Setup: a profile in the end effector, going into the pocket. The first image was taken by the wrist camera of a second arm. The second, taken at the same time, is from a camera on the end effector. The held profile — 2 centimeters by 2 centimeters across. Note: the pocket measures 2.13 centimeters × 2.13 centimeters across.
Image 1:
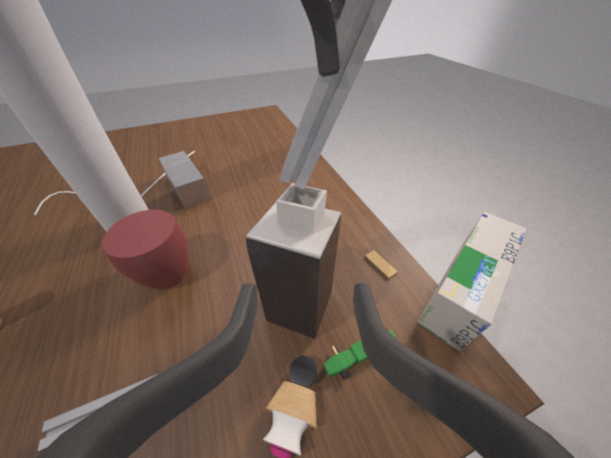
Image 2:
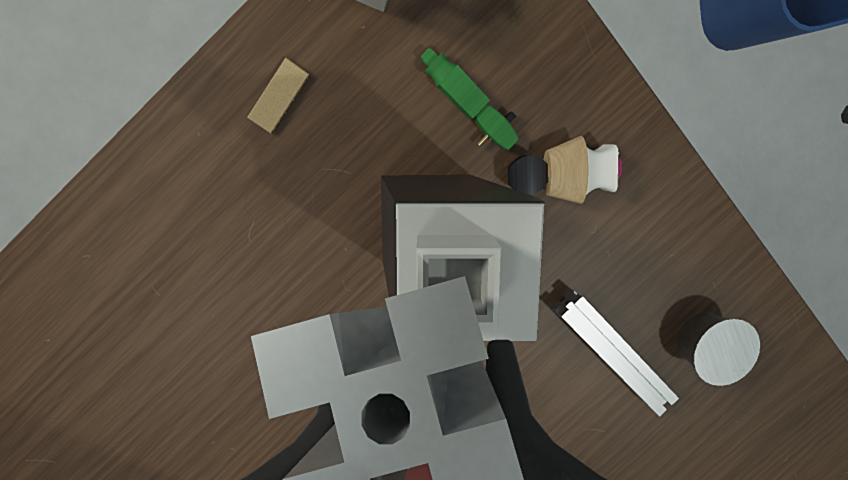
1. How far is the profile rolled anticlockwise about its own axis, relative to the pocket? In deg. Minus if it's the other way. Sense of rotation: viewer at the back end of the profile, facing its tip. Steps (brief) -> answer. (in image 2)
Across its tip, its midline runs from (429, 299) to (445, 356)
Matched to the pocket, that would run from (437, 298) to (437, 357)
So it's rolled about 16° anticlockwise
Answer: +16

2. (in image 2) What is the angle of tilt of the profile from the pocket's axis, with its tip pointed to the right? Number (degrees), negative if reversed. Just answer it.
+1

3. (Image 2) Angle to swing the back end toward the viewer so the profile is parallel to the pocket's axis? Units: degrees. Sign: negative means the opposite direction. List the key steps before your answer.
If it were straight, the profile would be seen about 23° from end-on
It's seen about 4° from end-on
Its back end leans 23 - 4 = 19° toward the viewer, so its tip points away from the viewer
Answer: -19

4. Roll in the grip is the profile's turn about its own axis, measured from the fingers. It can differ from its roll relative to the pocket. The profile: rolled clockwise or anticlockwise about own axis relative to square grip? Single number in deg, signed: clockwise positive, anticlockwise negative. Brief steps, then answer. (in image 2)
Across its tip, its midline runs from (429, 299) to (445, 356)
Square in the fingers, that would run from (437, 298) to (437, 357)
So it's rolled about 16° anticlockwise
Answer: -16

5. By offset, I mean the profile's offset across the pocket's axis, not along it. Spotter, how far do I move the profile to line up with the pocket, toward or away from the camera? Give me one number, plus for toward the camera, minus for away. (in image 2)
+9.9 mm
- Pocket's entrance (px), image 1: (302, 195)
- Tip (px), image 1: (293, 178)
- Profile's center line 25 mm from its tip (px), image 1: (305, 149)
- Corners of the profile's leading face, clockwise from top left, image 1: (282, 167), (306, 176), (303, 189), (278, 179)
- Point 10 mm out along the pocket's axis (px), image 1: (303, 183)
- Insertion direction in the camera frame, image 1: [-0.04, 0.78, 0.62]
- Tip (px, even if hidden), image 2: (437, 327)
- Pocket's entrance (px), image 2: (458, 288)
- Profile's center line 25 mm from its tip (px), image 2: (434, 333)
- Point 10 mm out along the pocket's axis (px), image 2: (460, 298)
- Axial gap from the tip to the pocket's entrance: 8.5 mm
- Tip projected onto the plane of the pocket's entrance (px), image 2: (436, 318)
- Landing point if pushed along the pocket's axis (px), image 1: (293, 187)

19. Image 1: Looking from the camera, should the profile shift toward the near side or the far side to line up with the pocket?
Near side
